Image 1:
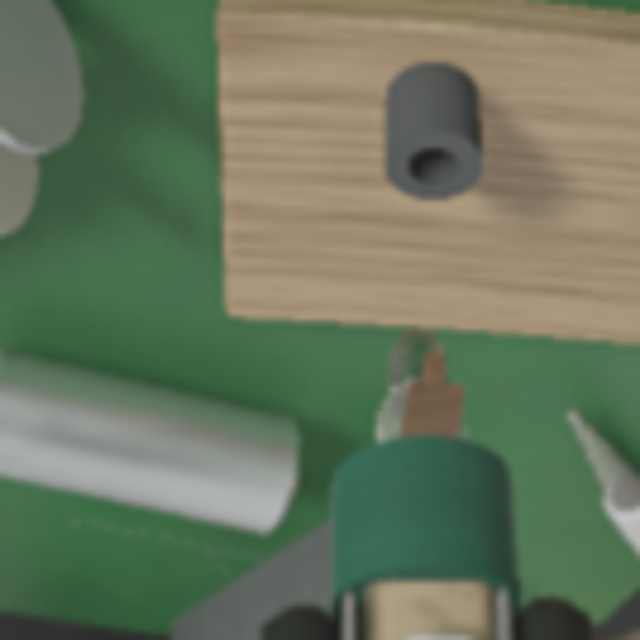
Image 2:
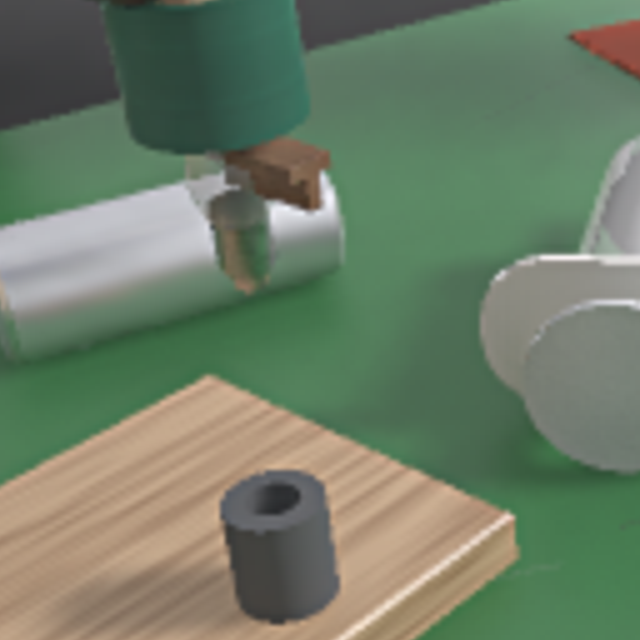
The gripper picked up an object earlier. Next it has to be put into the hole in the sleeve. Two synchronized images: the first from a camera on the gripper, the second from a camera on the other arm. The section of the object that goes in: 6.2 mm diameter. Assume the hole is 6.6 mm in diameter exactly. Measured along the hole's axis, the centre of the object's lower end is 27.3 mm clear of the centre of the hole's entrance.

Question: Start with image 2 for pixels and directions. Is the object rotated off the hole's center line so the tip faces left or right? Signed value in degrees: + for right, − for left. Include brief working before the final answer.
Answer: Tip at (252, 284)
20 mm back along its center line: (219, 109)
If it were straight, that would be at (222, 107)
The difference has a component of 4.1 px left
At about 10.15 px/mm, that's 4.1 / 10.15 = 0.4 mm
Its back end leans asin(0.4 / 20) = 1° that way, so its tip points right
Final answer: 1
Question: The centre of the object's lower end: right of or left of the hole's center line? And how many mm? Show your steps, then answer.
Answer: Tip at (252, 284), hole at (272, 499)
Gap along the axis ≈ 27.3 mm
Pushed straight in, it lands at (287, 492)
Its miss has a component of 15.2 px right
Scale that way ≈ 8.76 px/mm
Offset = 15.2 / 8.76 = 1.7 mm
Final answer: 1.7 mm right
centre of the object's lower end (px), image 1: (417, 336)
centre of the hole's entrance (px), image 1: (433, 166)
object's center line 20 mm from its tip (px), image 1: (422, 492)
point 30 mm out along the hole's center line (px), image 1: (435, 357)
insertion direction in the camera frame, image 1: [0.01, -0.89, 0.46]
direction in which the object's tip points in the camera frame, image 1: [-0.02, -0.89, 0.46]
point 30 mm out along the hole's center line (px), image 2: (232, 268)
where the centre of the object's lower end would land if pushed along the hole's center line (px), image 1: (418, 164)
